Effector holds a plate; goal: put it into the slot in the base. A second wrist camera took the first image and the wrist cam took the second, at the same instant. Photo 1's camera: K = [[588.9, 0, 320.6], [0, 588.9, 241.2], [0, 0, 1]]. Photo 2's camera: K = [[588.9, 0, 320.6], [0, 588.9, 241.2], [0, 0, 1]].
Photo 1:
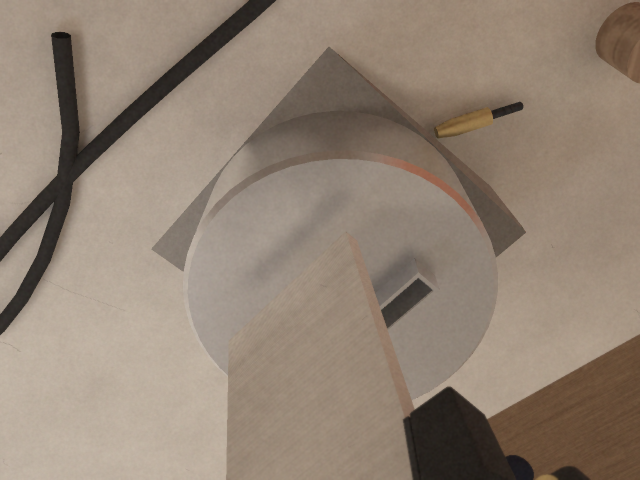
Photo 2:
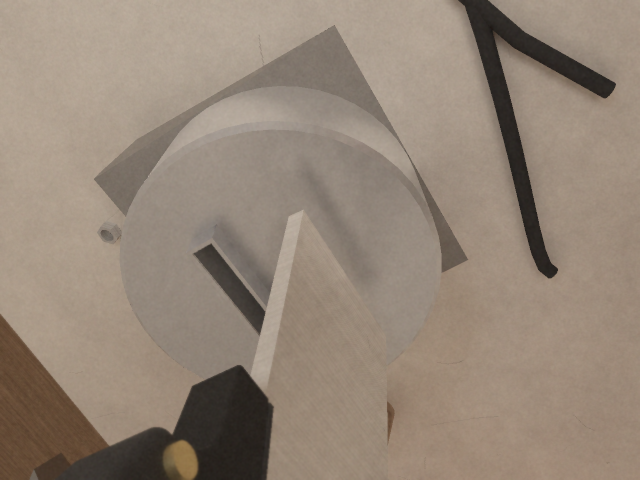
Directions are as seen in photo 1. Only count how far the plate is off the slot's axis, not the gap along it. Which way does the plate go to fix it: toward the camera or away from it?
Away from the camera, 22.8 mm.

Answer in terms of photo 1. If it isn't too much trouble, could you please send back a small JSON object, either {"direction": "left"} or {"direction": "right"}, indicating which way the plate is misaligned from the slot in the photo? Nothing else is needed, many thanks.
{"direction": "left"}

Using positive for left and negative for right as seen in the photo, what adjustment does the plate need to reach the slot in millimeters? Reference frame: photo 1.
-23.7 mm

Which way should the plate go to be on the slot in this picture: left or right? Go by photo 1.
right

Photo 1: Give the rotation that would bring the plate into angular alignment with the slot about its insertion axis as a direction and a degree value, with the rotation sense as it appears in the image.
anticlockwise 2 deg

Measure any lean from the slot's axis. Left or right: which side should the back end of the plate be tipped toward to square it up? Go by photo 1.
Left

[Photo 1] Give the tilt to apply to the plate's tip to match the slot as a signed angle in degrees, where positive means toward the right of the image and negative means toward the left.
+7°

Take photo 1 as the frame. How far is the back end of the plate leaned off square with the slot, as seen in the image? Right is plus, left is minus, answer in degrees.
7°

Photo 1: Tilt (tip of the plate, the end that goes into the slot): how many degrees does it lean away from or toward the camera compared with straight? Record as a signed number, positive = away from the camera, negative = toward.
-3°

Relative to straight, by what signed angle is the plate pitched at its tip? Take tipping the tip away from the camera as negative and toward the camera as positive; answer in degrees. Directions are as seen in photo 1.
+3°

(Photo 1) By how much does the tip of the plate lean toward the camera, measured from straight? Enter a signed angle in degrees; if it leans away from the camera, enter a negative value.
3°
